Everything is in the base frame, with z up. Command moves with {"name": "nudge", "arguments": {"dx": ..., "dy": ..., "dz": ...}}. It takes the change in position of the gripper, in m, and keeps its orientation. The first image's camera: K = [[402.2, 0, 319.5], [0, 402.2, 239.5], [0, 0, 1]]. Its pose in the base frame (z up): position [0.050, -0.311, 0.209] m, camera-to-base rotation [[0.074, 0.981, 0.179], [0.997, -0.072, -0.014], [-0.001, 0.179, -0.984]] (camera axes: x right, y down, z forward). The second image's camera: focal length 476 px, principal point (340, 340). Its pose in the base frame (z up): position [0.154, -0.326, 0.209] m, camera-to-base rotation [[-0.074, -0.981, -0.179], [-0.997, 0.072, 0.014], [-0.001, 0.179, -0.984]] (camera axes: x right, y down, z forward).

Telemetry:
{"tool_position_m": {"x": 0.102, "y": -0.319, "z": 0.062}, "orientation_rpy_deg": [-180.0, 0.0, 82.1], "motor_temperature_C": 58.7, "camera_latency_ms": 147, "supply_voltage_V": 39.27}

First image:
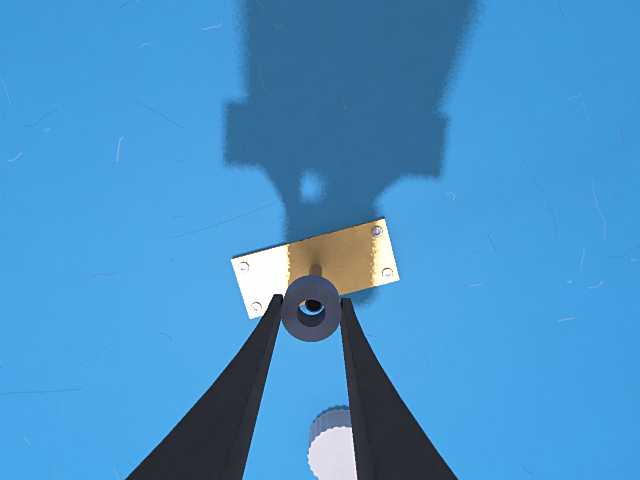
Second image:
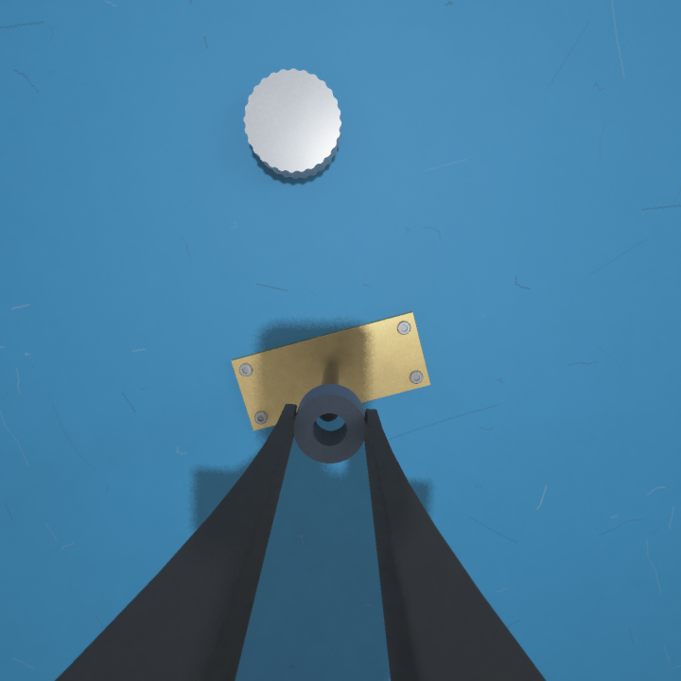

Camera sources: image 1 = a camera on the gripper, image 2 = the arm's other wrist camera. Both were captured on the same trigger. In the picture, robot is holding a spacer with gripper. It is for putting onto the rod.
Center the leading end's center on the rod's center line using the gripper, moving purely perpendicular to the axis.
{"name": "nudge", "arguments": {"dx": 0.001, "dy": 0.001, "dz": 0.000}}

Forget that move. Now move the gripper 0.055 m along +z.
{"name": "nudge", "arguments": {"dx": 0.000, "dy": 0.000, "dz": 0.055}}
